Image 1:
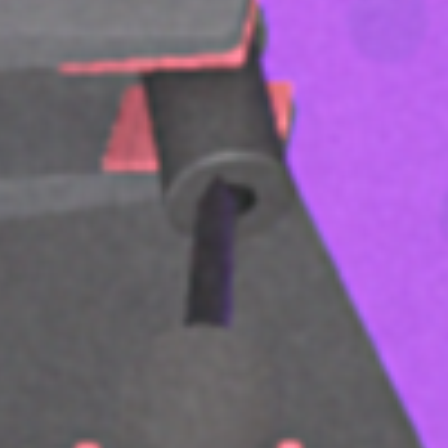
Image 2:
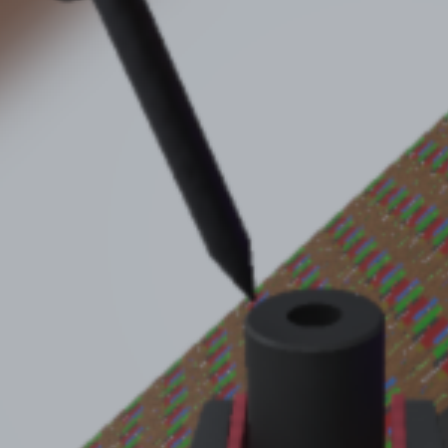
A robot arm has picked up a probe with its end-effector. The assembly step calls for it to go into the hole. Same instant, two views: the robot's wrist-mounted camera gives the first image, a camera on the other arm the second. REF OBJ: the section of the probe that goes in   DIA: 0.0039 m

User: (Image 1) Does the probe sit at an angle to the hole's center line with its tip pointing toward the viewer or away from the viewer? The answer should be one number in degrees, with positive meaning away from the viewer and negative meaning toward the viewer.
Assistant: 17
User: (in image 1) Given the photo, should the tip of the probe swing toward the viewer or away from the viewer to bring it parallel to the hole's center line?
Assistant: Toward
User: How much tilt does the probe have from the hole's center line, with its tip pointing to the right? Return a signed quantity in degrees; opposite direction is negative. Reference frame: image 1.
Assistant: 8
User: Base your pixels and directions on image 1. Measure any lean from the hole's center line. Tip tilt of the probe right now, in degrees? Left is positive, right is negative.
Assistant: -8°
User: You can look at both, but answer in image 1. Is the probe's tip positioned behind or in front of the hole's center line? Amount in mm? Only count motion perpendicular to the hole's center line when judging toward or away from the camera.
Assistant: In front, 6 mm
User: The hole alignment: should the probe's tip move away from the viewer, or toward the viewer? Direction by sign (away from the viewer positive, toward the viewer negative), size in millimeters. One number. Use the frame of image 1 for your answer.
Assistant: 6
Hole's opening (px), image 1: [230, 201]
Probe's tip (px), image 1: [218, 177]
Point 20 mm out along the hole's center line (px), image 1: [265, 359]
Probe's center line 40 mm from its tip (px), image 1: [199, 445]
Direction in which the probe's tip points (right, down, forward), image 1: [0.01, -0.53, 0.85]
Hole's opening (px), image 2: [314, 315]
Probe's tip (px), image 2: [253, 300]
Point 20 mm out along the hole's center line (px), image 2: [309, 104]
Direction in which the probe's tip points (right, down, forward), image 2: [0.31, 0.84, 0.45]
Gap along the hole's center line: 2 mm
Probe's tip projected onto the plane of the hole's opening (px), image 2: [254, 315]
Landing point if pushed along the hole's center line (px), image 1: [215, 165]
